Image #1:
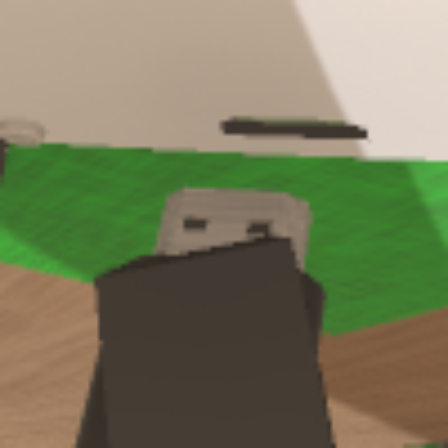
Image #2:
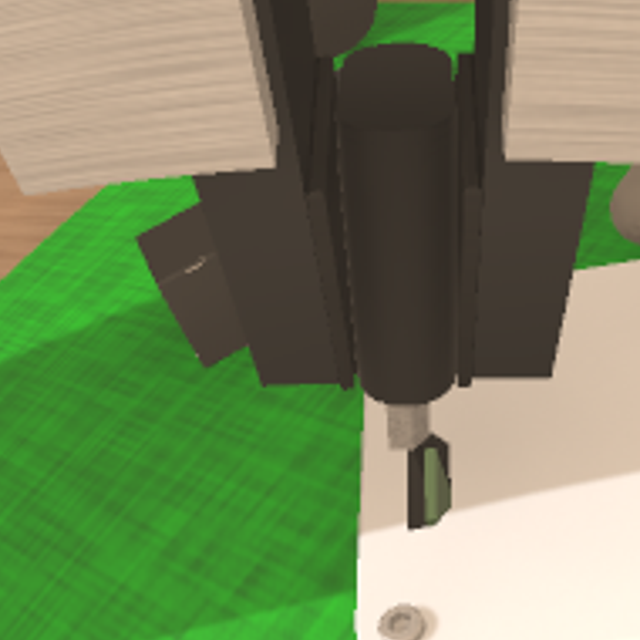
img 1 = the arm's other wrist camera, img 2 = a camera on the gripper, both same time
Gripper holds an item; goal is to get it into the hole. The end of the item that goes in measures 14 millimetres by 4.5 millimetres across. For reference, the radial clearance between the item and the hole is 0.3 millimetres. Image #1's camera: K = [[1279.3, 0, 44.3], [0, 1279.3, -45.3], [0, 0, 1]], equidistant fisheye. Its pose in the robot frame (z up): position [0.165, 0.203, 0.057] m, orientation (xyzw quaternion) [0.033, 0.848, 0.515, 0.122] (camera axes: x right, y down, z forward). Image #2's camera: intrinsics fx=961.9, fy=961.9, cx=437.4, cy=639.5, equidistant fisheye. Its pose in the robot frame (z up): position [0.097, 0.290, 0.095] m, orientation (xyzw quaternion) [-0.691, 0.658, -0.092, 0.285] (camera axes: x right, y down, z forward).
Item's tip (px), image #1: [238, 200]
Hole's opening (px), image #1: [292, 128]
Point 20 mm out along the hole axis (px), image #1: [268, 328]
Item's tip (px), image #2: [409, 407]
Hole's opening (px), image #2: [428, 478]
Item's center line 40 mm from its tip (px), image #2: [396, 87]
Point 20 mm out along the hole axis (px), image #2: [378, 353]
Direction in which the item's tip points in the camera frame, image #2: [0.01, 0.53, 0.85]
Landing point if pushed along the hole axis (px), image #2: [426, 450]
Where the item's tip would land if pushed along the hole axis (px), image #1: [247, 127]

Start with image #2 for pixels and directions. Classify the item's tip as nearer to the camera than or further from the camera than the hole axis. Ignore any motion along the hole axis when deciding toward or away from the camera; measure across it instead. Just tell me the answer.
Further

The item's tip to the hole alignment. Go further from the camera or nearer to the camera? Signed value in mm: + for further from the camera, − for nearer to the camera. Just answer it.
-4

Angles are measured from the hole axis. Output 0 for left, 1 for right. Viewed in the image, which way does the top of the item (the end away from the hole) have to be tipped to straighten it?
0
